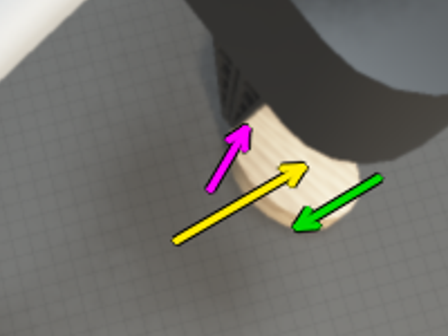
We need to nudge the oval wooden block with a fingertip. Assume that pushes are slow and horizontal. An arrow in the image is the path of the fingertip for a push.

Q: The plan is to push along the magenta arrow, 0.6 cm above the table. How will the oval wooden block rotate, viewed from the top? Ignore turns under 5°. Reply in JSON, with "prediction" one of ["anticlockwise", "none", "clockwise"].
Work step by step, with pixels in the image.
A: The push goes from [210, 189] to [245, 128].
In the image, it goes mostly up.
The center of mass is at [290, 166]. Projected to the push's height, it's at [287, 170].
The push's line passes left of the center of mass.
Pushing up, left of the center of mass, turns it clockwise.
Answer: {"prediction": "clockwise"}
